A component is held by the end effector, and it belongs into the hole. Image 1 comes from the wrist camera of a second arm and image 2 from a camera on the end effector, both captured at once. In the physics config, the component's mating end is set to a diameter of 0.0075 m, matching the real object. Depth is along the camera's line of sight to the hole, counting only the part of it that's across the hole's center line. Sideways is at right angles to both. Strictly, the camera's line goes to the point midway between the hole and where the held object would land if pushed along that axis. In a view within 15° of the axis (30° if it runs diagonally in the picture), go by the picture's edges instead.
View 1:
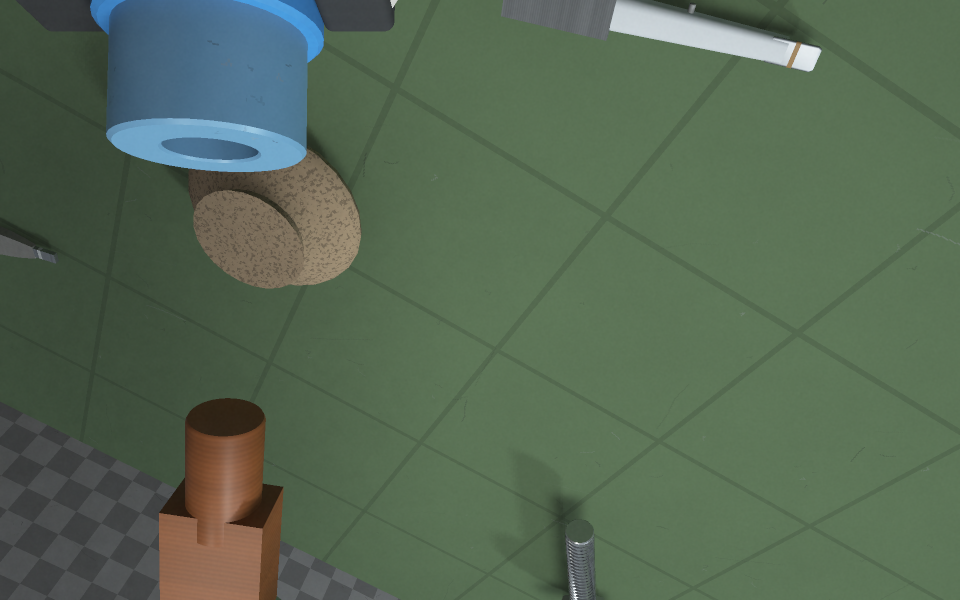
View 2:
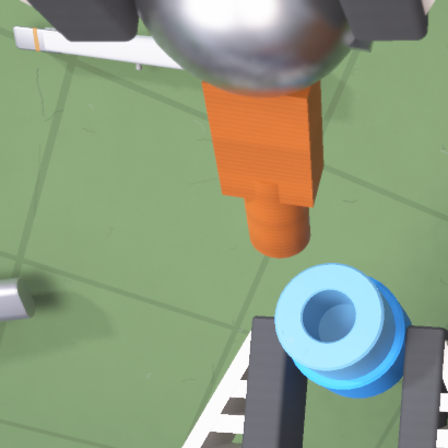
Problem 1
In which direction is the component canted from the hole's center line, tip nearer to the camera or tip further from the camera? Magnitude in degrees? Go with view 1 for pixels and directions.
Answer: nearer, 26.2 degrees
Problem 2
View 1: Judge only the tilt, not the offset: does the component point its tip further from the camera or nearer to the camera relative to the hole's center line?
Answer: nearer
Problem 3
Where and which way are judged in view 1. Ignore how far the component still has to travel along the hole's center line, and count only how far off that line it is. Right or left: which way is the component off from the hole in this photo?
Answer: It's off to the right.
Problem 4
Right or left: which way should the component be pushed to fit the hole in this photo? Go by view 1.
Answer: It should be pushed to the left.
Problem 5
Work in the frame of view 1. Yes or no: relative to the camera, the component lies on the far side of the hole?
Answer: Yes
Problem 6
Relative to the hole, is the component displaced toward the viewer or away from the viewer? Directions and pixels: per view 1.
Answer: Away from the viewer
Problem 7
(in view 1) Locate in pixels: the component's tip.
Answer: (226, 416)
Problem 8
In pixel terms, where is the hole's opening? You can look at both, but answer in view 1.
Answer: (210, 151)
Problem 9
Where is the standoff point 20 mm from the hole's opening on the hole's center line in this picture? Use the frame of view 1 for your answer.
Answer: (206, 364)
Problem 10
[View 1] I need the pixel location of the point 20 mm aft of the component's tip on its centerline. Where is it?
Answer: (221, 575)
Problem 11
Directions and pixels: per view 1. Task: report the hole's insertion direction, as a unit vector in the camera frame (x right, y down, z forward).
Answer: [0.00, -1.00, 0.05]
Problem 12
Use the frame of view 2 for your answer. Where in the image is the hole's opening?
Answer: (328, 315)
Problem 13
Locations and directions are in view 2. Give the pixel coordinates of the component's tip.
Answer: (280, 236)
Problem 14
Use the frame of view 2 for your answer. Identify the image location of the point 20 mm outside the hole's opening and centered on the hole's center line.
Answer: (290, 281)
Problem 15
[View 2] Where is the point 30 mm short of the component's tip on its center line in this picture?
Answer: (258, 29)
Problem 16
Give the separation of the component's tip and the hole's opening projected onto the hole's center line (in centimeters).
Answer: 2.52 cm
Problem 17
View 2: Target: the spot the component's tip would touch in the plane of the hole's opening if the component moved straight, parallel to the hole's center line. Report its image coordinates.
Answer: (330, 287)
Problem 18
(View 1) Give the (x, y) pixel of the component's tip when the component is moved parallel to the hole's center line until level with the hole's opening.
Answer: (231, 162)
